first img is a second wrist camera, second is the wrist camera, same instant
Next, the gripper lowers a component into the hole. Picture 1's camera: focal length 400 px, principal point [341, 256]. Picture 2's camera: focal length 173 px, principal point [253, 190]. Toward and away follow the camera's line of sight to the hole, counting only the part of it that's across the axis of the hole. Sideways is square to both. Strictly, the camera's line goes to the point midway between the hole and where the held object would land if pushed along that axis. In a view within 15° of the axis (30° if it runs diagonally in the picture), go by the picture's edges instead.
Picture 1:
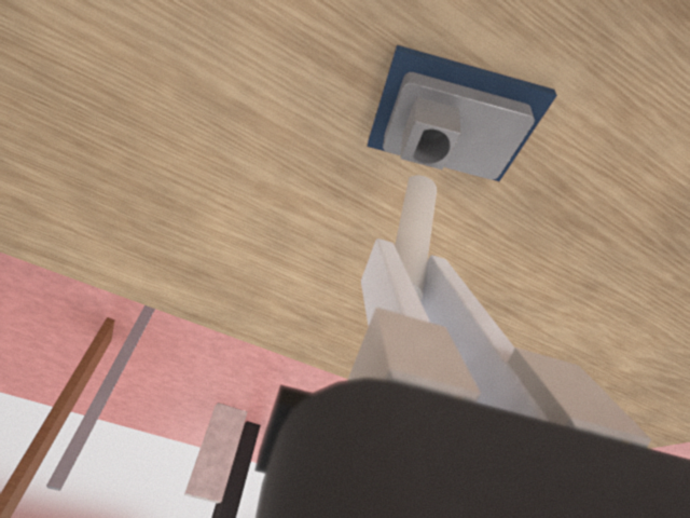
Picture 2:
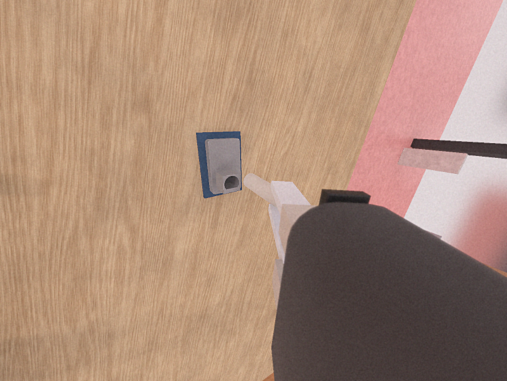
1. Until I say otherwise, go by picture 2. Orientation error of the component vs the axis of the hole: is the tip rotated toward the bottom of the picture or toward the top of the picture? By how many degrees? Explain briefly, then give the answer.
Tip at [249, 180]
30 mm back along its center line: [263, 188]
If it were straight, that would be at [263, 186]
The difference has a component of 1.5 px toward the bottom of the picture
At about 0.84 px/mm, that's 1.5 / 0.84 = 1.8 mm
Its back end leans asin(1.8 / 30) = 3° that way, so its tip points toward the top of the picture
Answer: 3 degrees up

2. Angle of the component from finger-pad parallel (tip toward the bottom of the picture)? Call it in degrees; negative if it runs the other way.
-5

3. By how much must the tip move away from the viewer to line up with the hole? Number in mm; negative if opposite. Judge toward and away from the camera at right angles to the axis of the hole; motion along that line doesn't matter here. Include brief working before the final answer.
Picture 2: tip at [249, 180], hole at [231, 183]
Picture 1: tip at [418, 189], hole at [429, 147]
Let g be the gap along the axis, d the offset away from picture 2's camera, and s the offset downward in picture 2
s ≈ -15.2 mm
In picture 2 it looks 17.5 mm out along the axis: 0.52 g + 0.85 d + 0.06 s = 17.5
In picture 1 it looks -5.6 mm across the axis (right is positive): -0.83 d - 0.56 s = -5.6
Solving: g = 7.6 mm, d = 17.0 mm
Answer: -17.0

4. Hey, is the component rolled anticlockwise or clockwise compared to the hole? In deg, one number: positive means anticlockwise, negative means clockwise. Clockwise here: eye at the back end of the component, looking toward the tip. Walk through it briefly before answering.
Across its tip, its midline runs from [243, 183] to [255, 176]
Matched to the hole, that would run from [243, 181] to [255, 178]
So it's rolled about 18° anticlockwise
Answer: 18

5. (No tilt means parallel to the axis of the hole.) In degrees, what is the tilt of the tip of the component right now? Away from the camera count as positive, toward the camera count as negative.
-4°
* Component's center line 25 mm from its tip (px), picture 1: [413, 221]
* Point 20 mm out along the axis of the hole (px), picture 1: [429, 171]
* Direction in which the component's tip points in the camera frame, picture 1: [0.23, -0.75, 0.62]
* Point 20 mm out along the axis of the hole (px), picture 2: [239, 188]
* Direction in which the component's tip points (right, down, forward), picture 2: [-0.56, -0.38, 0.73]
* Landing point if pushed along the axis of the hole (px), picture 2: [246, 178]
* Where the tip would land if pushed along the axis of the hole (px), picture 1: [419, 181]

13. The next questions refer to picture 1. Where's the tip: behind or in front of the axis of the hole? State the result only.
Behind
